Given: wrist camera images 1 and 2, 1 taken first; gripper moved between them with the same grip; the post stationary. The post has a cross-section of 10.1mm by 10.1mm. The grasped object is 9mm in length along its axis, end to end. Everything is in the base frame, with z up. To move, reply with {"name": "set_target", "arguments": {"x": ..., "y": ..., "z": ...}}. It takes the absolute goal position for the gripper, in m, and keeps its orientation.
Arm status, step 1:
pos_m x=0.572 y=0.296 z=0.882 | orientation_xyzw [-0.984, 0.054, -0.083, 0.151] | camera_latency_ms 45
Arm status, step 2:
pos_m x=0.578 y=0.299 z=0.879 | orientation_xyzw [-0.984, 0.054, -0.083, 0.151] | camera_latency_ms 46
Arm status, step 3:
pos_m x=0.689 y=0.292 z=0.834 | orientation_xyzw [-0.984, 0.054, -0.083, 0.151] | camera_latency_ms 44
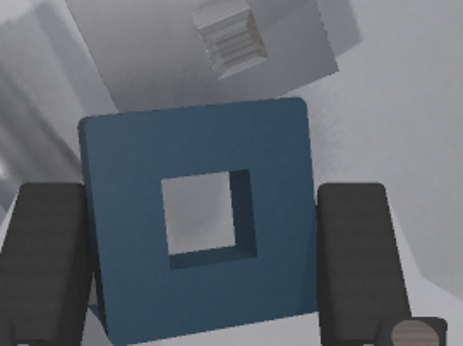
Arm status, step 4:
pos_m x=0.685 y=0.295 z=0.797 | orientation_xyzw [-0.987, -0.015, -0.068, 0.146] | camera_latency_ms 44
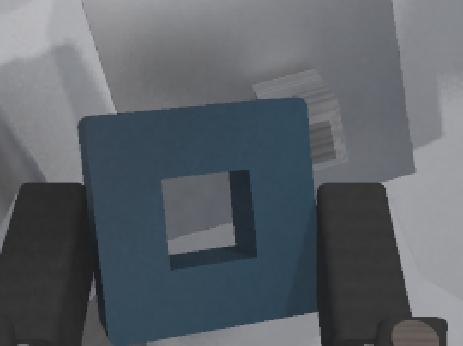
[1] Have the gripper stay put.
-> {"name": "set_target", "arguments": {"x": 0.685, "y": 0.295, "z": 0.797}}
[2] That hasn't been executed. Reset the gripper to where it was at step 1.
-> {"name": "set_target", "arguments": {"x": 0.572, "y": 0.296, "z": 0.882}}
